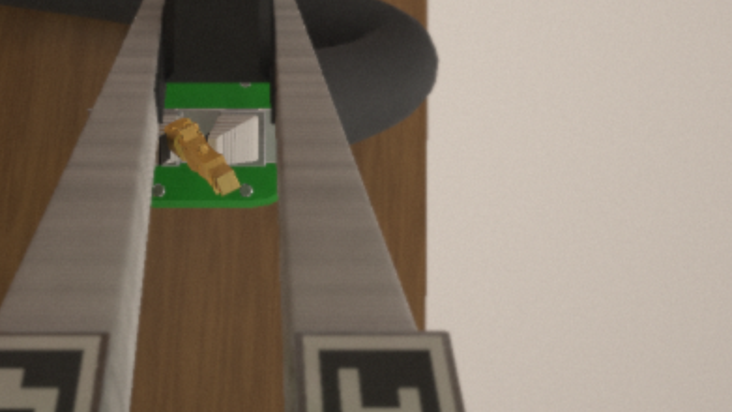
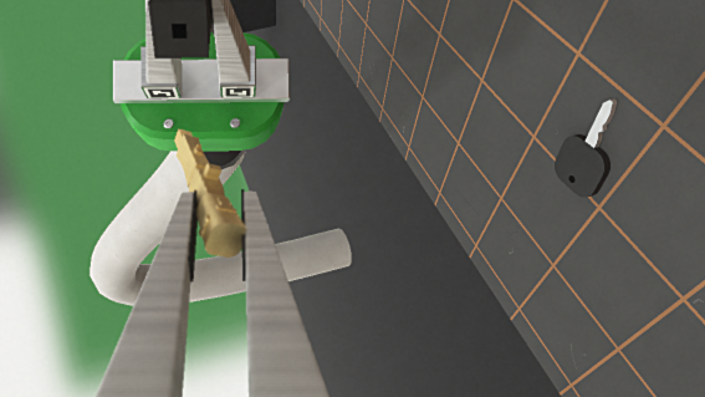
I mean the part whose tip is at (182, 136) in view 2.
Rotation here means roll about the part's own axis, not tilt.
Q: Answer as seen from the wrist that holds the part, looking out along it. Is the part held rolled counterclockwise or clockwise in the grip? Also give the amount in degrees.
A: Clockwise, 23°

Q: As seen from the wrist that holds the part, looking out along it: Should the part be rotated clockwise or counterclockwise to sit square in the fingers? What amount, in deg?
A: Counterclockwise, 23°

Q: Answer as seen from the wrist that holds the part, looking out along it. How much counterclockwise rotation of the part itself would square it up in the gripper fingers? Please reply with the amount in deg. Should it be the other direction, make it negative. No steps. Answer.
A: 23
